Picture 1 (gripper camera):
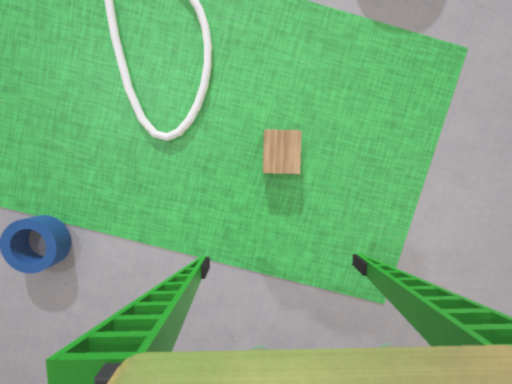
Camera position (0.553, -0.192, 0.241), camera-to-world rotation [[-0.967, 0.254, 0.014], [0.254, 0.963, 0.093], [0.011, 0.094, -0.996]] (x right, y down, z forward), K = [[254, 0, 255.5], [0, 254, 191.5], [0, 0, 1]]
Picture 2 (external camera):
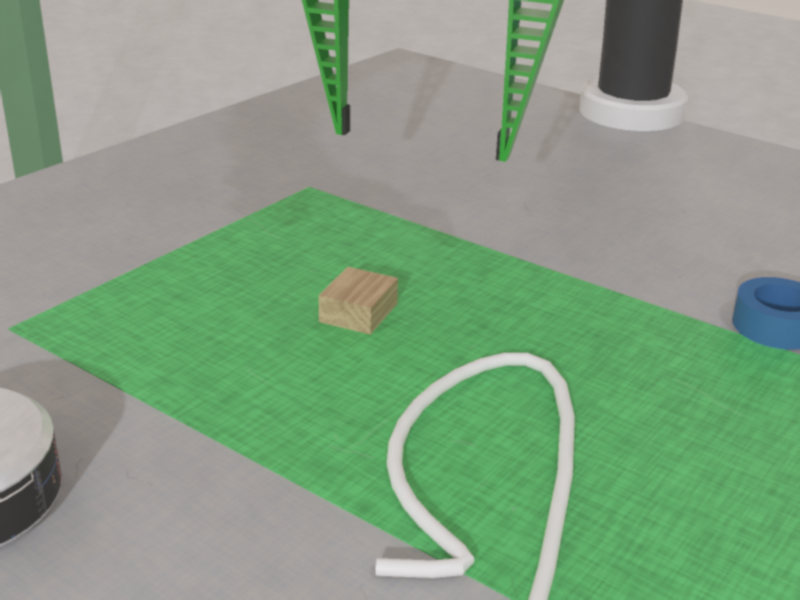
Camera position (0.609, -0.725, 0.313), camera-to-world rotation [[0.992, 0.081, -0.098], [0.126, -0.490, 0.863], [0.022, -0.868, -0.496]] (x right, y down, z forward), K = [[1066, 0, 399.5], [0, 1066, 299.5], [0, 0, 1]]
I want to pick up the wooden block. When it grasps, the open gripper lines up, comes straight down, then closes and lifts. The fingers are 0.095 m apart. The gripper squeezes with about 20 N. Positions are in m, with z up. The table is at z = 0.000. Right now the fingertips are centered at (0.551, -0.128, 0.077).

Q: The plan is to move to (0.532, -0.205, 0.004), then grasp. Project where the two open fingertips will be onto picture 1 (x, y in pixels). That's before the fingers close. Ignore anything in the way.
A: (220, 149) and (323, 148)

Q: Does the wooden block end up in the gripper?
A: Yes

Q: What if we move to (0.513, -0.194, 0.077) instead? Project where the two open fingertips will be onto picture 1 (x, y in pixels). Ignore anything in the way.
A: (239, 151) and (386, 149)

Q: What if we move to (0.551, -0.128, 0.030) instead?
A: (219, 241) and (330, 239)

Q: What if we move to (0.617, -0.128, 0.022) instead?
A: (148, 257) and (255, 255)

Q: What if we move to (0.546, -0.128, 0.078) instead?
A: (216, 260) and (359, 258)

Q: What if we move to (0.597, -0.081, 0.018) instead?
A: (185, 298) and (289, 297)

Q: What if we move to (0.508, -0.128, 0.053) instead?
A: (270, 236) and (395, 234)

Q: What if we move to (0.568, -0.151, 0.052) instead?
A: (185, 226) and (311, 224)
